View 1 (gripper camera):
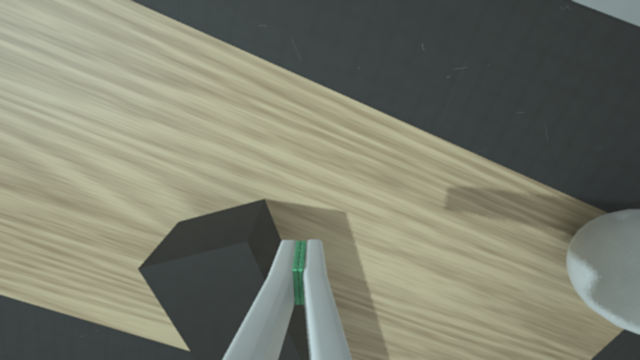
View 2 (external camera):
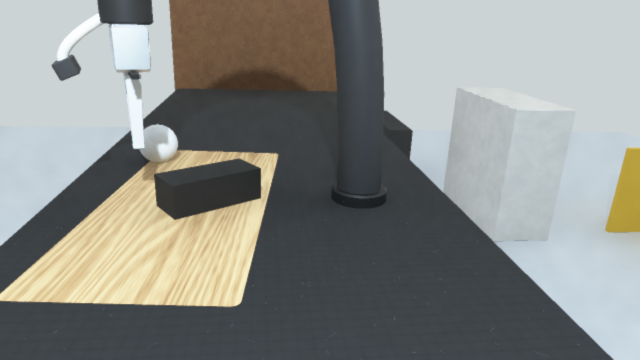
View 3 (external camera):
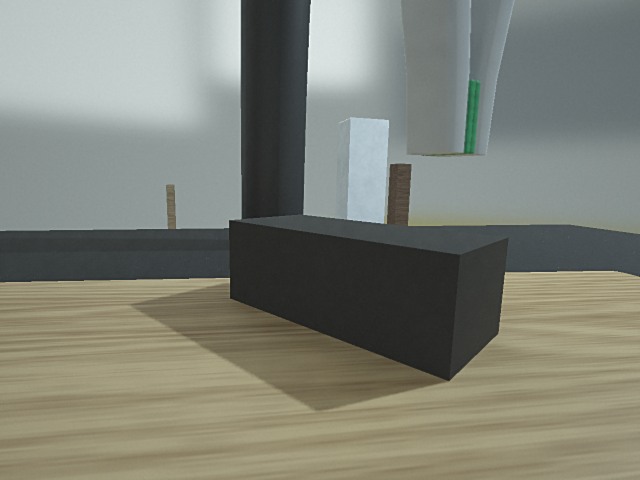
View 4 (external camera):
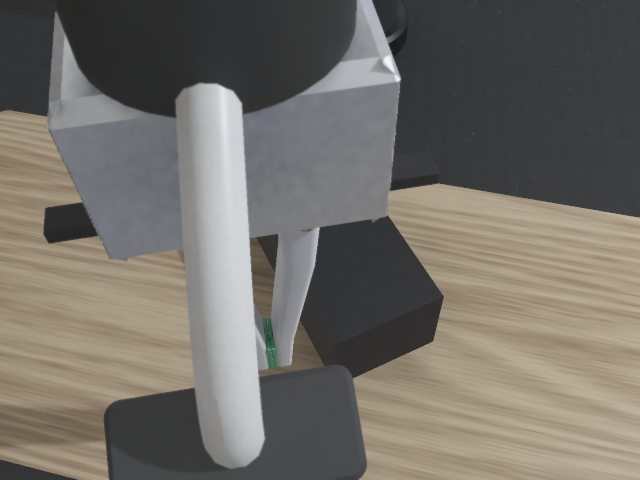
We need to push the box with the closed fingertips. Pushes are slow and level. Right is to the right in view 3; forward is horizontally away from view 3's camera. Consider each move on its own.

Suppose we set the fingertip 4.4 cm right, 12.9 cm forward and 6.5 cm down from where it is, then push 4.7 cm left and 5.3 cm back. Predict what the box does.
It slides, and turns clockwise by about 35° (seen from above).

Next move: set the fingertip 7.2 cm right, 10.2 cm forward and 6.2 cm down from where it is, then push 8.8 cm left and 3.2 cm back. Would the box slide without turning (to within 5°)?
No.

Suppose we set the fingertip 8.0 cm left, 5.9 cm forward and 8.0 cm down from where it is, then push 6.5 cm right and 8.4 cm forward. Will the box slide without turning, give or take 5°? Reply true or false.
false

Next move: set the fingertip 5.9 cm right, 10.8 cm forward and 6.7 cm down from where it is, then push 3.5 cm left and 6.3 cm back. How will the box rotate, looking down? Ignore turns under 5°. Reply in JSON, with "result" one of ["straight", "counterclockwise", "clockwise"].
{"result": "clockwise"}

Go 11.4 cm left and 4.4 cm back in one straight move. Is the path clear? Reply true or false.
true

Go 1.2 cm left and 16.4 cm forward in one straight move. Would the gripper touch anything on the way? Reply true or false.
false

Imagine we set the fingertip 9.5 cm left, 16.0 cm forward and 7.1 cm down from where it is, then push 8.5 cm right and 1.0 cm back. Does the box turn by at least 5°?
Yes

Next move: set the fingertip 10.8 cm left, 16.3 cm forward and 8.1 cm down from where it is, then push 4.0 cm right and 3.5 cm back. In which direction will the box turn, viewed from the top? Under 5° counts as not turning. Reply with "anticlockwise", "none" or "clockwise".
none

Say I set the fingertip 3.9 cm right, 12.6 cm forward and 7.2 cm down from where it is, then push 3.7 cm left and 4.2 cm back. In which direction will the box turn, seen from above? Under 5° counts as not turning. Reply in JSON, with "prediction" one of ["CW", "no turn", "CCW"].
{"prediction": "CW"}
